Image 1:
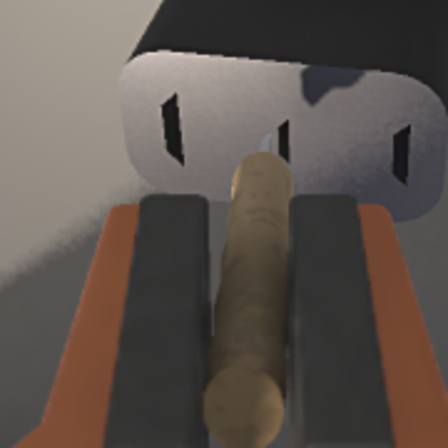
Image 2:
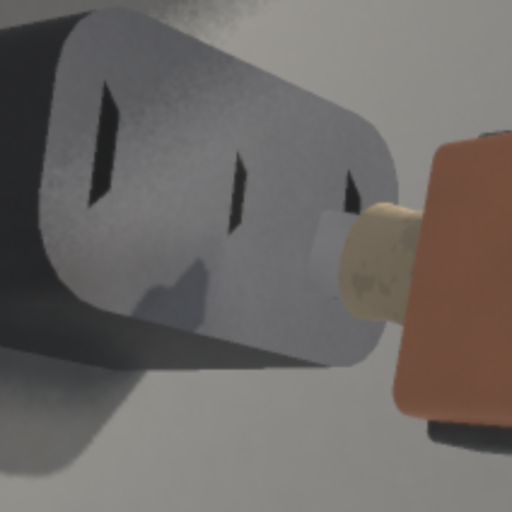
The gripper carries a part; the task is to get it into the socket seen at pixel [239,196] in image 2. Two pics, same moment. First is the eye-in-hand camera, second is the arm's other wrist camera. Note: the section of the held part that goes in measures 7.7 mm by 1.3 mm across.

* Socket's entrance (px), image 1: (283, 142)
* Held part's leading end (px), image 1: (266, 156)
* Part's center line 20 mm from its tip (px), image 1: (258, 241)
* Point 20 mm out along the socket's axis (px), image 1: (253, 240)
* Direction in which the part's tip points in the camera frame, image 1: [0.06, -0.36, 0.93]
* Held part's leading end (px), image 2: (317, 251)
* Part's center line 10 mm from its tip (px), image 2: (386, 263)
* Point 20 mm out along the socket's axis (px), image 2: (403, 179)
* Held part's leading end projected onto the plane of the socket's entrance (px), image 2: (233, 257)
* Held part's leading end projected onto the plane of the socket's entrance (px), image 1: (281, 109)
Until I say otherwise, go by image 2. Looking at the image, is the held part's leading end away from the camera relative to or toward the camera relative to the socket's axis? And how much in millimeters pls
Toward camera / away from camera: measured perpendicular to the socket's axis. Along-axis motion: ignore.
Toward, 1.6 mm
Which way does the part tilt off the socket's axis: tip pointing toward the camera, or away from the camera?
Away
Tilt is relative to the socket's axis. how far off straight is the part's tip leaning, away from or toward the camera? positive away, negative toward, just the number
+13°
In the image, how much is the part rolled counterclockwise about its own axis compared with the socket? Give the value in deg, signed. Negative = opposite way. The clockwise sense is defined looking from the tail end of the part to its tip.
-1
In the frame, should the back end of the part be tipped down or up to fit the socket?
up
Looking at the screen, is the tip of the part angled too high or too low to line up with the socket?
Too high
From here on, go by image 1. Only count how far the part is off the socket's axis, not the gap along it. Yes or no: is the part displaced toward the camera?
Yes
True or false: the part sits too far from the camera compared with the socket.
False
